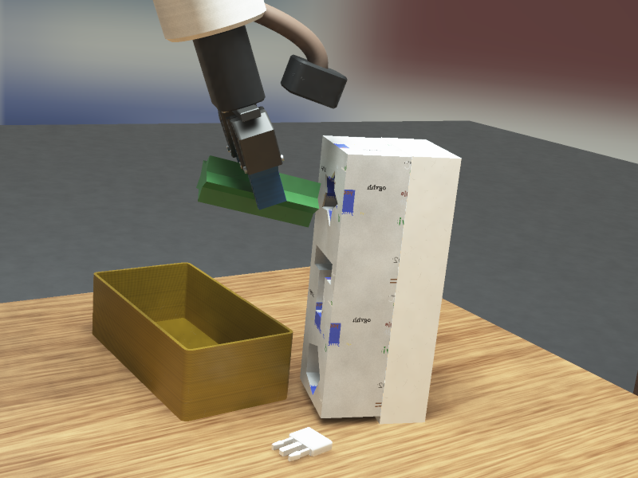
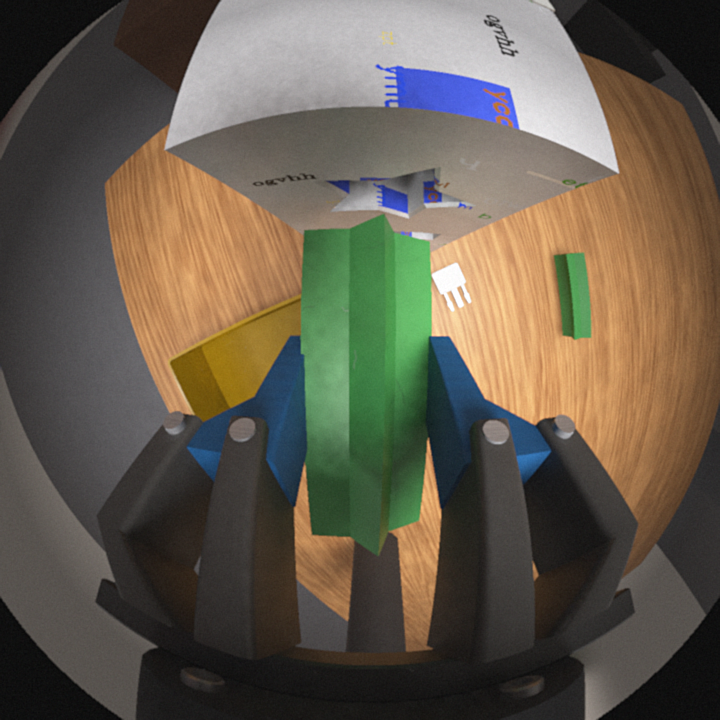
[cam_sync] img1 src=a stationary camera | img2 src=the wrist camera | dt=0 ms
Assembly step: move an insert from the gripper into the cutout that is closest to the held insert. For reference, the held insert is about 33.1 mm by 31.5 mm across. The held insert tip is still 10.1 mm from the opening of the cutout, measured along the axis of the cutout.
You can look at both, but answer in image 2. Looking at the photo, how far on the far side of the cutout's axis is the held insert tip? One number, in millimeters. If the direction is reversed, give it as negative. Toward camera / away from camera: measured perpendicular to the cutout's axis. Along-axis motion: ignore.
7.5

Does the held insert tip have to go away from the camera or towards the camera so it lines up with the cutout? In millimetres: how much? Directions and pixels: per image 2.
towards, 7.5 mm

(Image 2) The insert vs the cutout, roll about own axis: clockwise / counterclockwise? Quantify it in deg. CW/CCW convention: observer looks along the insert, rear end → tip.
counterclockwise, 4°

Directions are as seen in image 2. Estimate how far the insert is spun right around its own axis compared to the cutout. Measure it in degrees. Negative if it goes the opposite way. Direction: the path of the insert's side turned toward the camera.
-4

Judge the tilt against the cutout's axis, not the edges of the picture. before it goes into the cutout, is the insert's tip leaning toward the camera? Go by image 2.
no

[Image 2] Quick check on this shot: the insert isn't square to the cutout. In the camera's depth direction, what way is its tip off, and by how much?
Away from the camera, 12°

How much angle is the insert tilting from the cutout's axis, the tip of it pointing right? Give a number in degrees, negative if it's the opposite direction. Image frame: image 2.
-1

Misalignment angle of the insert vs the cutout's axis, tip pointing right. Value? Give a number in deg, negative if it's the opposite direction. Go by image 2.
-1
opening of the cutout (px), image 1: (329, 196)
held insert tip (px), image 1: (312, 204)
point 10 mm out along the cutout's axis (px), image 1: (316, 196)
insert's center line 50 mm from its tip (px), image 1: (246, 188)
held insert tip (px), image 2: (365, 241)
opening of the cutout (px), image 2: (393, 198)
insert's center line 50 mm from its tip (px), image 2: (364, 425)
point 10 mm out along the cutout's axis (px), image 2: (393, 235)
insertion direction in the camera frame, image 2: [0.00, -0.96, -0.28]
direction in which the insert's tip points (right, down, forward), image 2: [0.00, -1.00, -0.07]
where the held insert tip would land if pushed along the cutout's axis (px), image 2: (365, 206)
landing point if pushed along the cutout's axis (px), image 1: (326, 204)
